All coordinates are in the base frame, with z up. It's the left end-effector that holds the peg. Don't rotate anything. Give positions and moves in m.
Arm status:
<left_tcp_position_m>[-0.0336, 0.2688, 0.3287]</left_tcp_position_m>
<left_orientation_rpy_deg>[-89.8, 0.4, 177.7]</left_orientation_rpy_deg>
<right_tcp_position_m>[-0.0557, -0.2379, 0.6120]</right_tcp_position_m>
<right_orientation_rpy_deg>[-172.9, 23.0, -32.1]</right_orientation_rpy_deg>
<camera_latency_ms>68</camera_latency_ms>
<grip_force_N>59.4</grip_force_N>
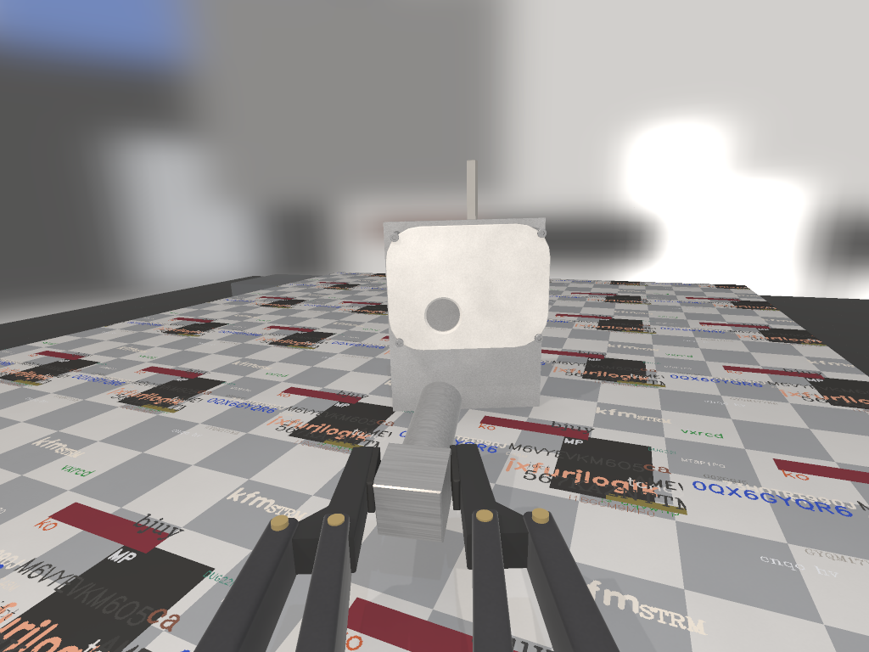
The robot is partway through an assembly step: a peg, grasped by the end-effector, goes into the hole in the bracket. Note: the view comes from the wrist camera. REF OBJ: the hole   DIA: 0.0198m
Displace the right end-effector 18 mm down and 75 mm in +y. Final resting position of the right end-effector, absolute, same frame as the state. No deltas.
[-0.0557, -0.1629, 0.5940]
